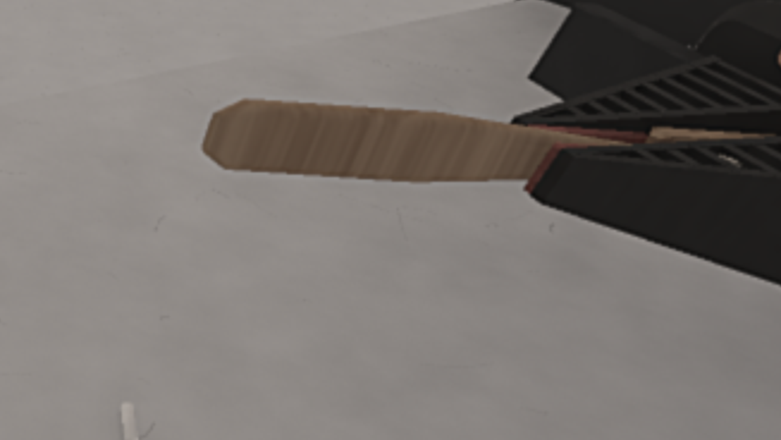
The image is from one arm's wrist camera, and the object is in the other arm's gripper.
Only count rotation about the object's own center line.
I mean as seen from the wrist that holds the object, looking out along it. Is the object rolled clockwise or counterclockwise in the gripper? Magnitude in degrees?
8° clockwise
